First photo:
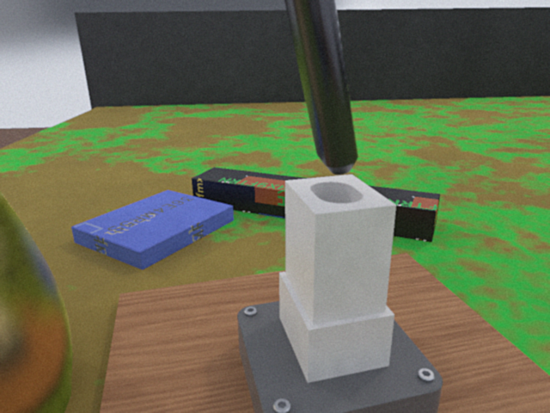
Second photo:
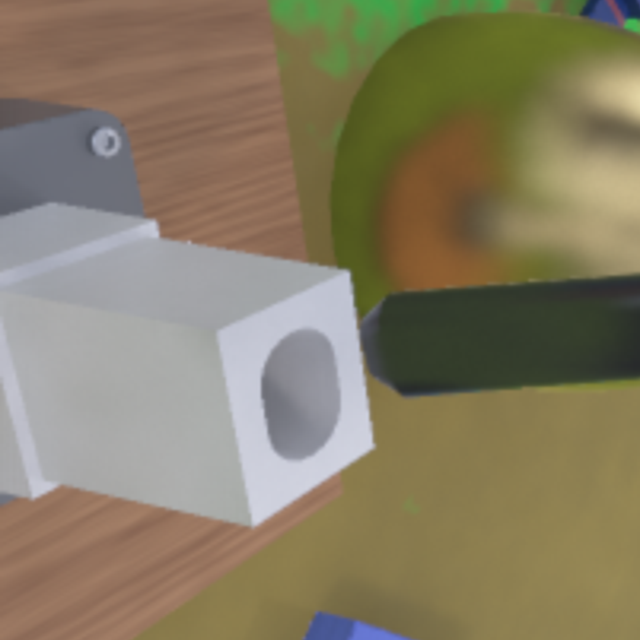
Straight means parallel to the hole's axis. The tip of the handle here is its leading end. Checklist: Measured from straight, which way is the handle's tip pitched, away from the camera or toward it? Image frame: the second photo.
The tip is pitched 9° toward the camera.
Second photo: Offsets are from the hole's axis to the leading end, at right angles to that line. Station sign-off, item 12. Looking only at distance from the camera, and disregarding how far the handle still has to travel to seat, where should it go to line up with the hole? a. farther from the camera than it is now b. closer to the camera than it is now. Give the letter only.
a
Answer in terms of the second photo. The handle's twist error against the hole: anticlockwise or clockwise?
The twist error is clockwise.
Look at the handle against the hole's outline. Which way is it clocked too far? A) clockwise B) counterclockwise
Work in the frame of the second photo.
A
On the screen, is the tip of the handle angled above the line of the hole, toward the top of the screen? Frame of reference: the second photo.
No
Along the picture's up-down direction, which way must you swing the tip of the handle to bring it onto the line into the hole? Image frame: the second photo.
Upward
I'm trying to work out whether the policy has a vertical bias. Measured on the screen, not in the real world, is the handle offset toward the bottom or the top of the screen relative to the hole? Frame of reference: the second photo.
Top
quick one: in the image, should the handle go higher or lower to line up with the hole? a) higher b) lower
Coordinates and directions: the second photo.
b
